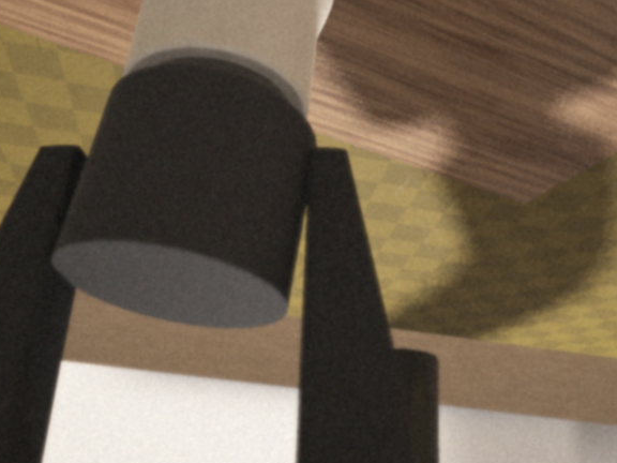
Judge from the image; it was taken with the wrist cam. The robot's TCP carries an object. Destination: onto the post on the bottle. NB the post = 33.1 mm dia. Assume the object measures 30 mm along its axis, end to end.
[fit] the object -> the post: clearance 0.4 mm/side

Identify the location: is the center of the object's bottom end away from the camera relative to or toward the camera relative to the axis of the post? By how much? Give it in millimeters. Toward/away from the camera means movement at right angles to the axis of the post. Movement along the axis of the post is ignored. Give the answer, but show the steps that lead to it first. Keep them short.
Leading end at x=214, y=130, post at x=216, y=106
Gap along the axis ≈ 4.1 mm
Pushed straight on, it lands at x=217, y=111
Its miss has a component of 4.7 px away from the camera
Scale that way ≈ 3.1 px/mm
Offset = 4.7 / 3.1 = 1.5 mm
So: Away, 1.5 mm
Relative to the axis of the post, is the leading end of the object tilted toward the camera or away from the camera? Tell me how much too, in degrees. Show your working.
If it were straight, the object would be seen about 58° from end-on
It's seen about 59° from end-on
Its rear end leans 59 - 58 = 1° away from the camera, so its leading end points toward the camera
So: Toward, 1°
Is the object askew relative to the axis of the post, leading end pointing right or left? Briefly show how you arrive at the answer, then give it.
Leading end at x=214, y=130
30 mm back along its center line: x=173, y=287
If it were straight, that would be at x=184, y=288
The difference has a component of 11.7 px left
At about 6.44 px/mm, that's 11.7 / 6.44 = 1.8 mm
Its rear end leans asin(1.8 / 30) = 3° that way, so its leading end points right
So: Right
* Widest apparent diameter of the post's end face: 182 px
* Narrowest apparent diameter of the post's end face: 100 px
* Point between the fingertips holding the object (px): x=199, y=160
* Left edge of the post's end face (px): x=125, y=87
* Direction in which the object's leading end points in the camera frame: [0.14, -0.89, 0.44]
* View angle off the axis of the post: 56°
